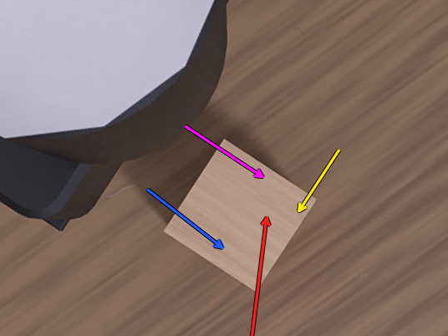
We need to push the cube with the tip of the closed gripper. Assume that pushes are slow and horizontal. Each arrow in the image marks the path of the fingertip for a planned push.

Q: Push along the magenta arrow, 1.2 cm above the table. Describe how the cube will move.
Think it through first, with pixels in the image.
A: The push goes from (185, 126) to (262, 176).
In the image, it goes mostly right.
The center of mass is at (239, 215).
The push's line passes above the center of mass.
Pushing right, above the center of mass, turns it clockwise.
Answer: It slides, and turns clockwise by about 25° (seen from above).
